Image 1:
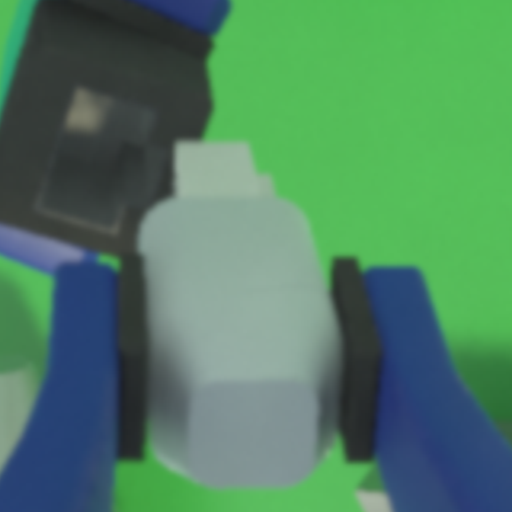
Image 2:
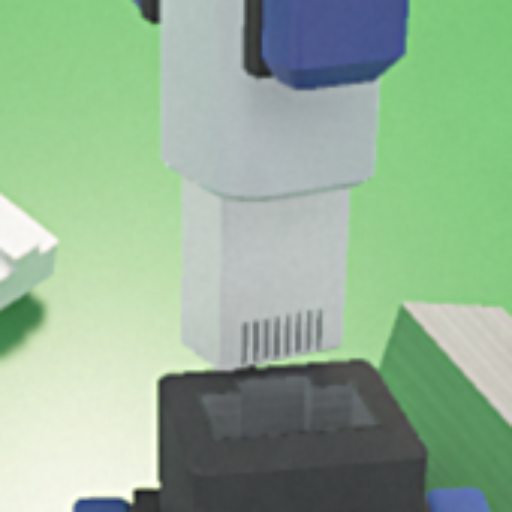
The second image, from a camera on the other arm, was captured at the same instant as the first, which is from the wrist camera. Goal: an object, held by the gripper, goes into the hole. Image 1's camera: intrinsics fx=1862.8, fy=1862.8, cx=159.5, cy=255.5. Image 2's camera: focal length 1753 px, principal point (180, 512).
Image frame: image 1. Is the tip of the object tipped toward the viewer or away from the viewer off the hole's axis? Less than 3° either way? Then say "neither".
neither
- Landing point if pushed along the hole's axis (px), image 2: (261, 351)
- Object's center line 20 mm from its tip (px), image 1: (227, 296)

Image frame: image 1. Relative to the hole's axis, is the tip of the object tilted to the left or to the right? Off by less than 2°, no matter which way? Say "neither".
neither
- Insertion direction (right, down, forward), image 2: [0.00, 0.87, 0.49]
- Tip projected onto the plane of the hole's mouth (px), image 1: (210, 197)
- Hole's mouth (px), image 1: (96, 160)
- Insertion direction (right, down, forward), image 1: [-0.03, -0.41, 0.91]
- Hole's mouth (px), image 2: (287, 410)

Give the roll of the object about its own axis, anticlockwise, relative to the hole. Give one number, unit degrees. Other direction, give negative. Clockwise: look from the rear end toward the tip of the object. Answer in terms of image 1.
18
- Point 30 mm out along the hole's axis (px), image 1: (94, 302)
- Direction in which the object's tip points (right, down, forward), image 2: [-0.01, 0.88, 0.47]
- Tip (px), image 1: (210, 199)
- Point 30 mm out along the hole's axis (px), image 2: (299, 20)
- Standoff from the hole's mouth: 0 mm
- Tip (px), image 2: (261, 347)

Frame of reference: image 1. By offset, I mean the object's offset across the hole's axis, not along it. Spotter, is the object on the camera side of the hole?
No

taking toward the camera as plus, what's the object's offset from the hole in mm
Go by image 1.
-4 mm

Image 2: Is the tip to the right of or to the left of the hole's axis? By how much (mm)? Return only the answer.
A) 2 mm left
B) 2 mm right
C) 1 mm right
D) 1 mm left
A
